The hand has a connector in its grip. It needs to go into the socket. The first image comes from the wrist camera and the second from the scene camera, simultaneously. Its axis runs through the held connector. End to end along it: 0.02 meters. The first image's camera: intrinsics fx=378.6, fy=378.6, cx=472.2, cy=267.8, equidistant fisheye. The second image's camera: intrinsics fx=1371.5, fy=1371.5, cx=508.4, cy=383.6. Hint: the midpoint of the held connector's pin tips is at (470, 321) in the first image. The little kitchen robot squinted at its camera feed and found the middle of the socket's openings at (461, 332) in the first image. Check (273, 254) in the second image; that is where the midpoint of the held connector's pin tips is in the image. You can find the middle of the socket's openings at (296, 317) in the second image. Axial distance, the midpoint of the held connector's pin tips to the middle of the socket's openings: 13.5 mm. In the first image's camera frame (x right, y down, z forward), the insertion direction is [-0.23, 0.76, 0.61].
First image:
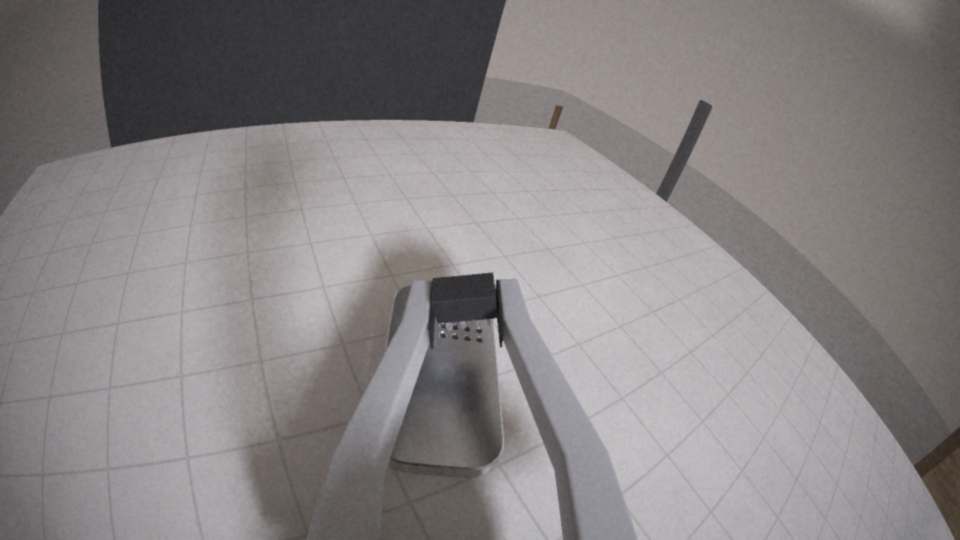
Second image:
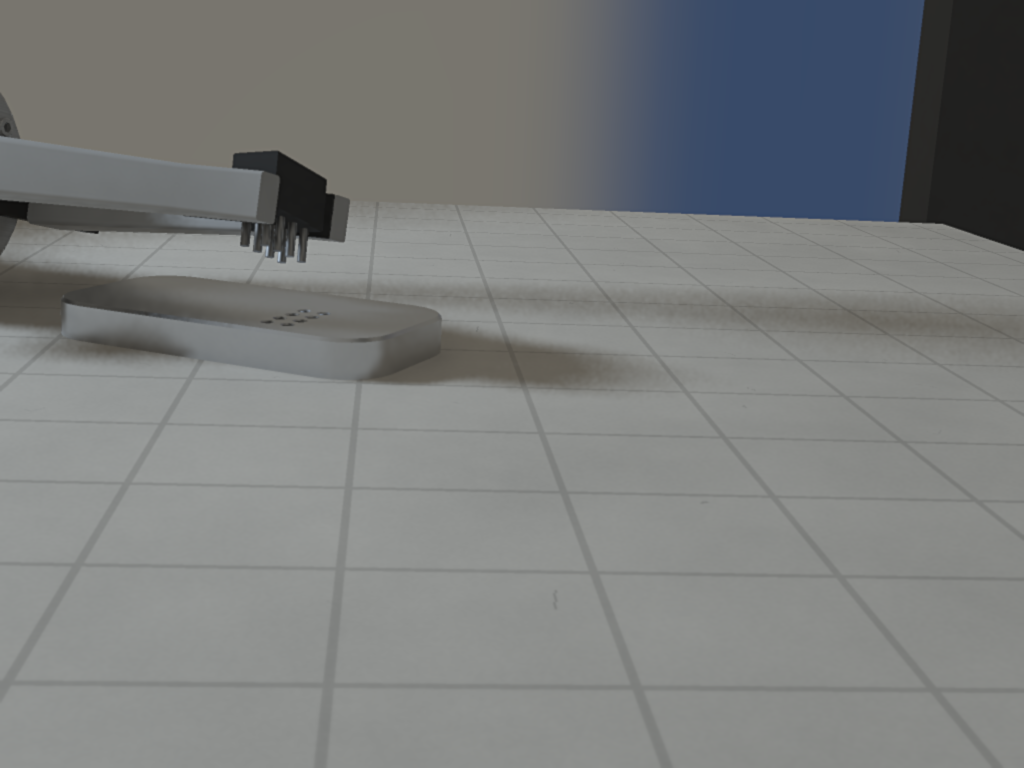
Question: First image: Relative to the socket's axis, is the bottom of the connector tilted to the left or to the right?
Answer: Right
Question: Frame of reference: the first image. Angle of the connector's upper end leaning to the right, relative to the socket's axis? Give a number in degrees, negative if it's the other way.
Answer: -18
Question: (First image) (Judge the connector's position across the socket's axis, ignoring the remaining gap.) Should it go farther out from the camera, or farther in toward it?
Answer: Farther out from the camera, 5.4 mm.
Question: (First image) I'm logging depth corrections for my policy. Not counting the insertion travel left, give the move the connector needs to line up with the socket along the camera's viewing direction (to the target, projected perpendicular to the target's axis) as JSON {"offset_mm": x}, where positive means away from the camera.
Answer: {"offset_mm": 5.4}
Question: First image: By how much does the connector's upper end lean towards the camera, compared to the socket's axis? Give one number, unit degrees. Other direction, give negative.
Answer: +13
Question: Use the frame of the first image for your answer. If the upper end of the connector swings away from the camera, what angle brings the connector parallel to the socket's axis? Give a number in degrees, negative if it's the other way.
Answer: +13
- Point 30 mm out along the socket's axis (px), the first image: (479, 278)
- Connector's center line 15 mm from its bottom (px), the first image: (464, 296)
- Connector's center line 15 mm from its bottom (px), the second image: (279, 187)
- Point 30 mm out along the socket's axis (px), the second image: (297, 180)
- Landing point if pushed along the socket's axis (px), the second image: (273, 314)
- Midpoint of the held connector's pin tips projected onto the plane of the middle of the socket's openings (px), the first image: (462, 343)
